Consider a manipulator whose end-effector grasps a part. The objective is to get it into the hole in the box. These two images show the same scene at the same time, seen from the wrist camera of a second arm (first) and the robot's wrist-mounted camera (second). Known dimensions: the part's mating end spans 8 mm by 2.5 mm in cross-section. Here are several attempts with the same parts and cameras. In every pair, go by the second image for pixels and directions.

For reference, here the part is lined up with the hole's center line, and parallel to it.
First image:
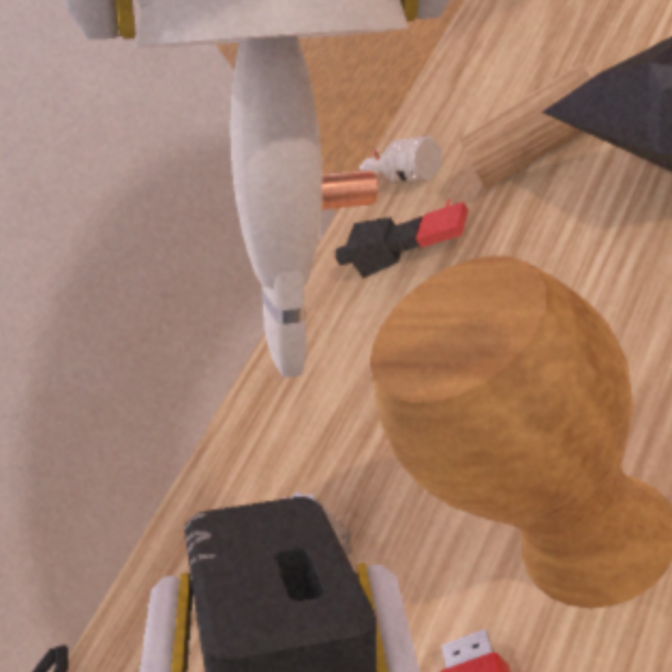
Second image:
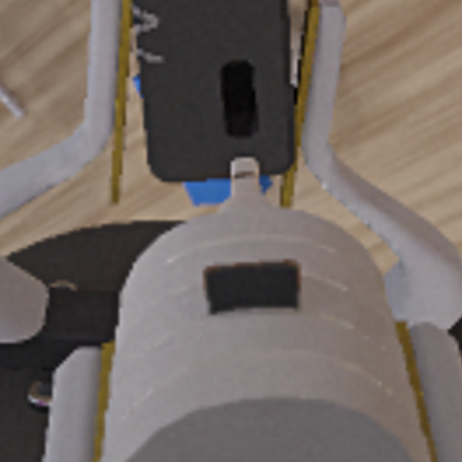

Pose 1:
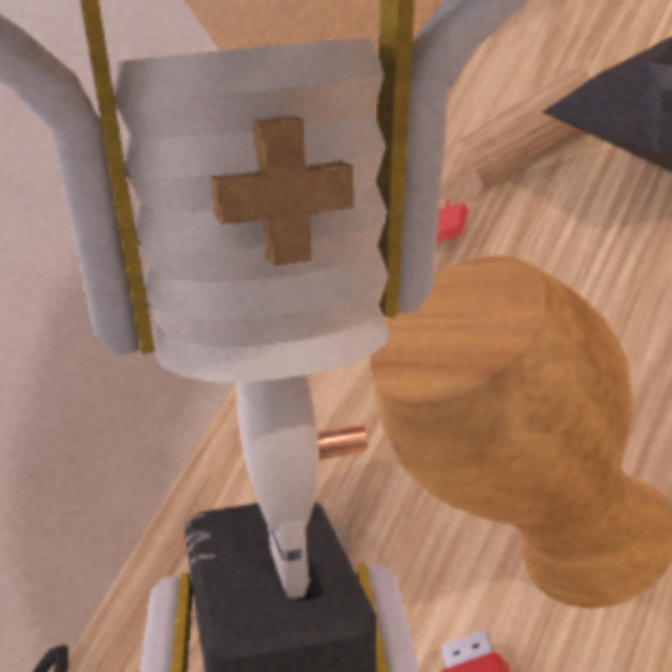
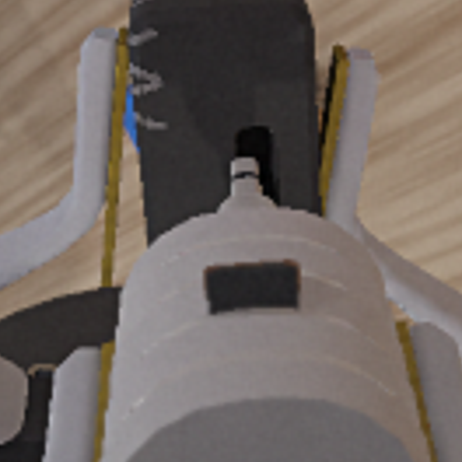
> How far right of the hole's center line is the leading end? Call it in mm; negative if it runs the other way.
-1.2
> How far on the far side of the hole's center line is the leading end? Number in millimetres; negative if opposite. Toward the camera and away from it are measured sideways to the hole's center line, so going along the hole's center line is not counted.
1.4
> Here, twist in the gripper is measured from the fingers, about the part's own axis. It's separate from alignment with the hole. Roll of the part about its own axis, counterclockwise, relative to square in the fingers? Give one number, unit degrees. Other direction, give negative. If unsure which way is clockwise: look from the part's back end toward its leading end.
0
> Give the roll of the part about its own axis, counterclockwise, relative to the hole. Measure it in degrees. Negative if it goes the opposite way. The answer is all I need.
0
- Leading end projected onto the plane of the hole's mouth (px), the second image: (245, 187)
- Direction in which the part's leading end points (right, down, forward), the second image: [-0.06, -0.37, 0.93]
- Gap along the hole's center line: 0.2 mm

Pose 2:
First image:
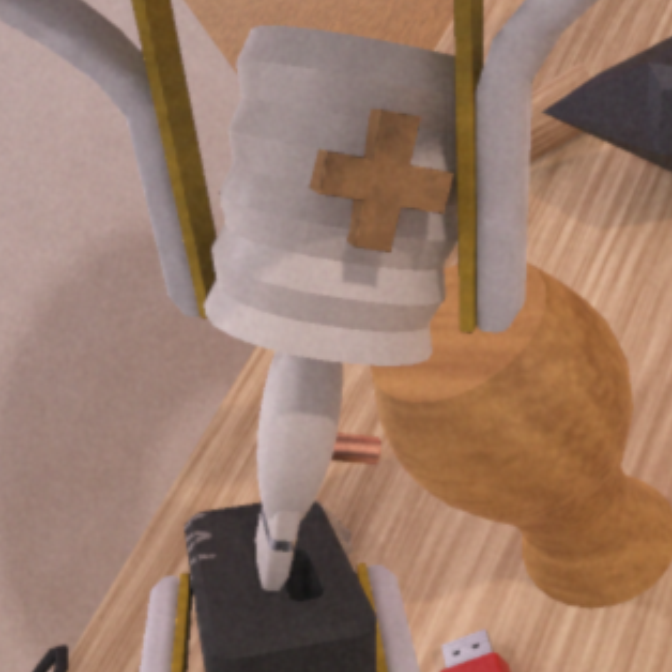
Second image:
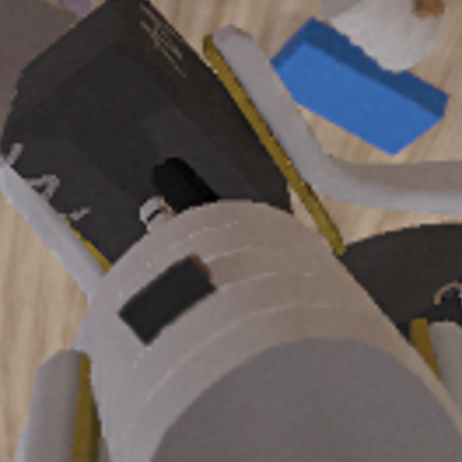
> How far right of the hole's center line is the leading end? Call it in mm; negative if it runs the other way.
-2.2
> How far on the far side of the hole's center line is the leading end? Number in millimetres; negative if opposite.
2.5
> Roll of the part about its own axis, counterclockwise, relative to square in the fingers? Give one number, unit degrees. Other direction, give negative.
33
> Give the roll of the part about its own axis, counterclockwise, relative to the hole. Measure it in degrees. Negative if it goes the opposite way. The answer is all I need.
-4
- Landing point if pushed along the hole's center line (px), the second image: (169, 221)
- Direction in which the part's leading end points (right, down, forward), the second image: [-0.26, -0.25, 0.93]
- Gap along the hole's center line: 0.8 mm

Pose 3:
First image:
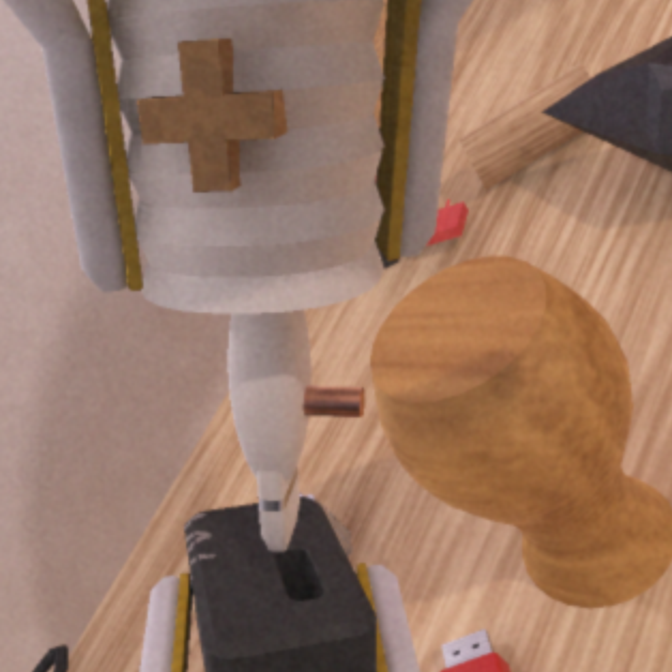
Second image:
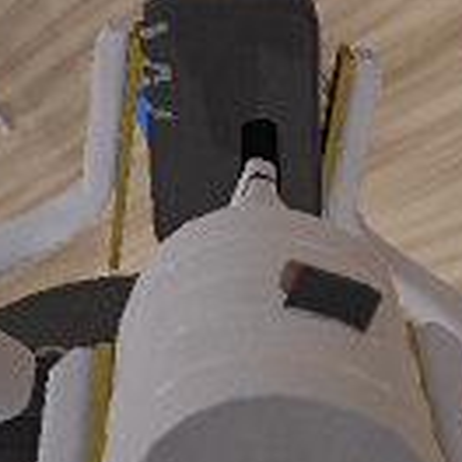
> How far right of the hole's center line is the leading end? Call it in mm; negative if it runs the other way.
-1.5
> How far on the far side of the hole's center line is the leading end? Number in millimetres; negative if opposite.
0.1
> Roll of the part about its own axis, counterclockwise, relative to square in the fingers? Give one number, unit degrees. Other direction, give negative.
-25
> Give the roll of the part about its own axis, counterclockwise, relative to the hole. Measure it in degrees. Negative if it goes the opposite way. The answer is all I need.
-24
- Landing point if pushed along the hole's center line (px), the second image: (245, 166)
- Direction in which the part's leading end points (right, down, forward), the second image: [-0.06, -0.37, 0.93]
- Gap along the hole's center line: 5.1 mm
